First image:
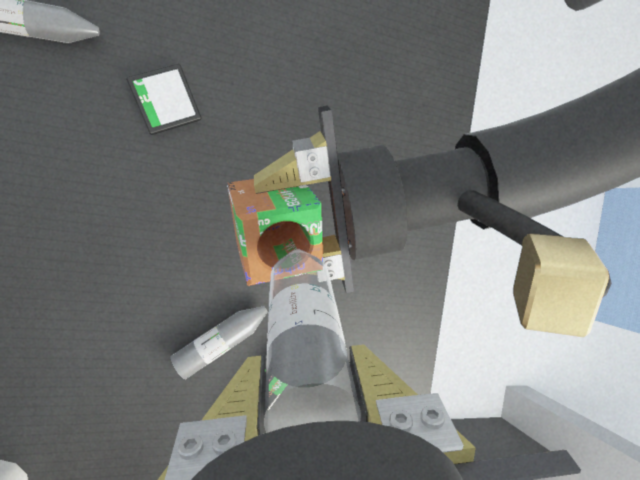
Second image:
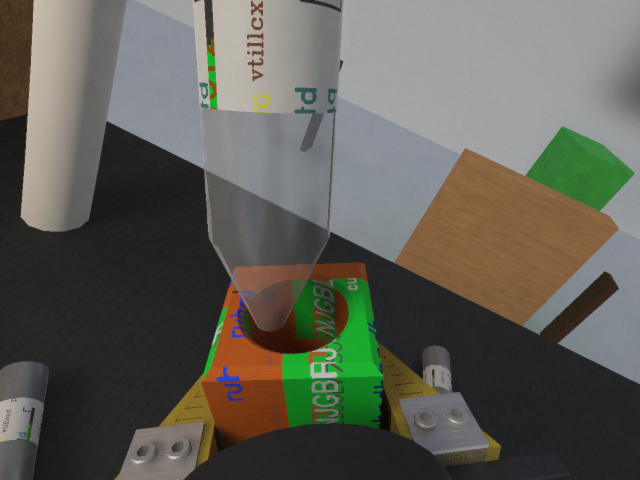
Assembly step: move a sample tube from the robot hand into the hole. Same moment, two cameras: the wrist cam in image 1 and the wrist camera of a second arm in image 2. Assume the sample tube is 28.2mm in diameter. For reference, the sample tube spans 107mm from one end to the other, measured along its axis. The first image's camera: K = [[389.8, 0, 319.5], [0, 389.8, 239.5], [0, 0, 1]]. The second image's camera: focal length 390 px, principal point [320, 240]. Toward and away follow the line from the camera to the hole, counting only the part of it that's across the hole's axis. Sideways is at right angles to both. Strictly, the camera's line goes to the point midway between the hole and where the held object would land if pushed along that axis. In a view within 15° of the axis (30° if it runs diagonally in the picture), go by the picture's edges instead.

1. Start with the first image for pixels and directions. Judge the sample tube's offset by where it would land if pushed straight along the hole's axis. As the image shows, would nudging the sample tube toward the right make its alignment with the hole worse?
Yes
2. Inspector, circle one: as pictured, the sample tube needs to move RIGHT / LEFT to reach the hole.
Left
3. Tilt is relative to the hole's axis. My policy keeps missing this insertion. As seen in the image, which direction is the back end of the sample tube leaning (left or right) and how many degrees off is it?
Left, 10 degrees
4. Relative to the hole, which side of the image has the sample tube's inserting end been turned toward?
Right
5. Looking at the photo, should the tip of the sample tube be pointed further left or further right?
It should be pointed further left.
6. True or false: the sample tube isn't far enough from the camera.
False
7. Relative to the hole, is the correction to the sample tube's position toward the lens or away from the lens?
Toward the lens
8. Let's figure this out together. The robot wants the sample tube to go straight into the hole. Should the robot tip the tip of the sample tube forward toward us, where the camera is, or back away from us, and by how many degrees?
Forward toward us, 8 degrees.
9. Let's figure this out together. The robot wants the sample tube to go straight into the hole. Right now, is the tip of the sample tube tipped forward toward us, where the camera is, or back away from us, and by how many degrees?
Back away from us, 8 degrees.
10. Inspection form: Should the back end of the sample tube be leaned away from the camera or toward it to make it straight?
The back end should be leaned 8° away from the camera.
